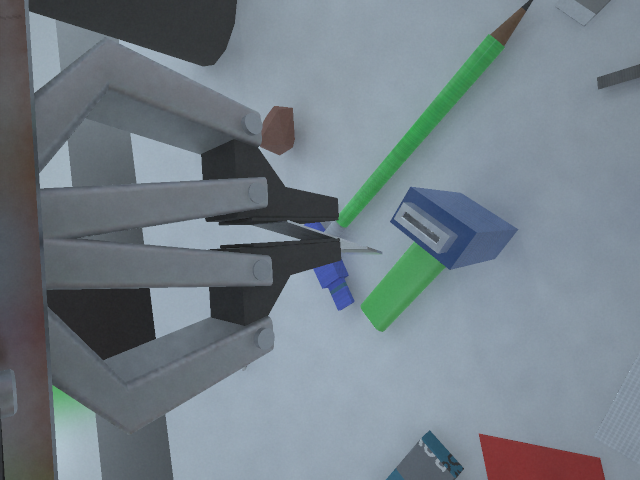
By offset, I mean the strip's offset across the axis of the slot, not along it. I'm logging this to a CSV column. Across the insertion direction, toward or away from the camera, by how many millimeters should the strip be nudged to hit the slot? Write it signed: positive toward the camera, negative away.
21.3
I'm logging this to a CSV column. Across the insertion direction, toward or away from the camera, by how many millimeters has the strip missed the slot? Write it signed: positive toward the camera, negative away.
-21.3
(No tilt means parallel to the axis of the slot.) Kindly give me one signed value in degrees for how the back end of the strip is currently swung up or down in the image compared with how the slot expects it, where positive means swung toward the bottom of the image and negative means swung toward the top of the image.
-13°
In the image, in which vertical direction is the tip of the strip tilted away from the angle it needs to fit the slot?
Down
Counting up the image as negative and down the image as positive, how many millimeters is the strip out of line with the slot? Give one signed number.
+7.3 mm
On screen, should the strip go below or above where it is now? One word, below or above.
above
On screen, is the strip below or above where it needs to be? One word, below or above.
below
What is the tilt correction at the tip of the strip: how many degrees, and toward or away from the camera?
6° toward the camera
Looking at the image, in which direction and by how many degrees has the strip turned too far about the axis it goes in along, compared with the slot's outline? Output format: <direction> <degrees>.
counterclockwise 38
